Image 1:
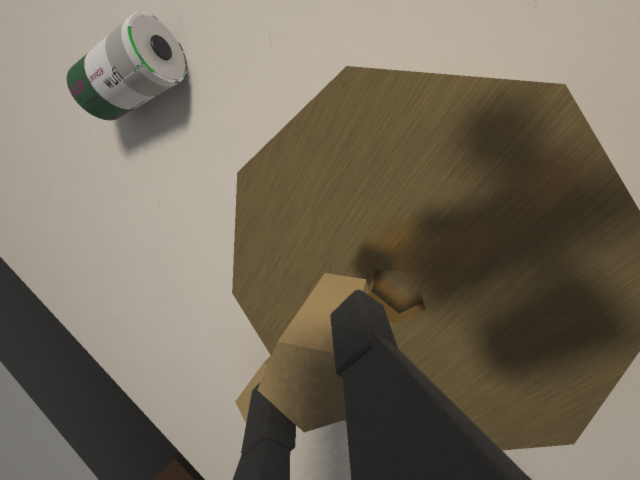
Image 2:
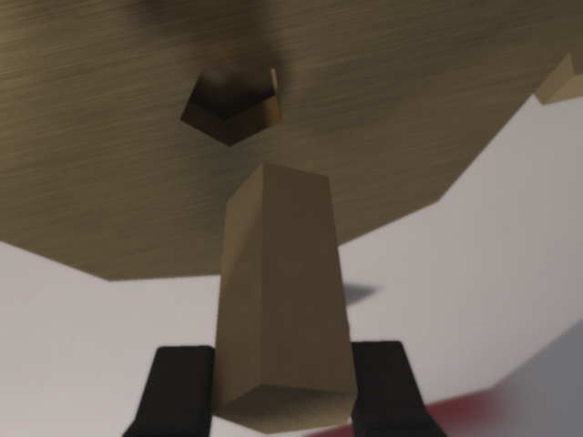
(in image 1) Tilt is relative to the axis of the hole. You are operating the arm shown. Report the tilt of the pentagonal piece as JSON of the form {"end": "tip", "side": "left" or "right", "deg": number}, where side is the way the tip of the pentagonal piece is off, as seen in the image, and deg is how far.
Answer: {"end": "tip", "side": "left", "deg": 13}
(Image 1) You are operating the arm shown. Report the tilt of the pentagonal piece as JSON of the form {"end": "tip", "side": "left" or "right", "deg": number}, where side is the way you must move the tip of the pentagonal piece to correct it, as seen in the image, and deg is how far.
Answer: {"end": "tip", "side": "right", "deg": 13}
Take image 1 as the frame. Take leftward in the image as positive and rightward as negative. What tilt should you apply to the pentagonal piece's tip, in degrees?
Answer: -13°
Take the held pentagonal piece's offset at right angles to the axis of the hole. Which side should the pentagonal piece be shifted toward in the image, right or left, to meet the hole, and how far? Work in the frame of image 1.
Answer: Right, 12.3 mm
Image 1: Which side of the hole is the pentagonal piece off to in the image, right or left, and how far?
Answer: Left, 12.3 mm
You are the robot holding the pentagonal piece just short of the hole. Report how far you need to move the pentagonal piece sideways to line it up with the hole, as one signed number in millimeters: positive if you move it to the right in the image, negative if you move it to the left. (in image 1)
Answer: +12.3 mm
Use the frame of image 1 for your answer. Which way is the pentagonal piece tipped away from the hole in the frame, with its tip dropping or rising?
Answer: dropping
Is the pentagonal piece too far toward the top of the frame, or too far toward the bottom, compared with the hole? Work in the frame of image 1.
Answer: Too far toward the top
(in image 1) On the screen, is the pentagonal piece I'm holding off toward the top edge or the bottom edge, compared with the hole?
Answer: top
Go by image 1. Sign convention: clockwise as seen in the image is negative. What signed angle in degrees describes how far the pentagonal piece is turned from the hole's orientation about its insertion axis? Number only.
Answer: -7
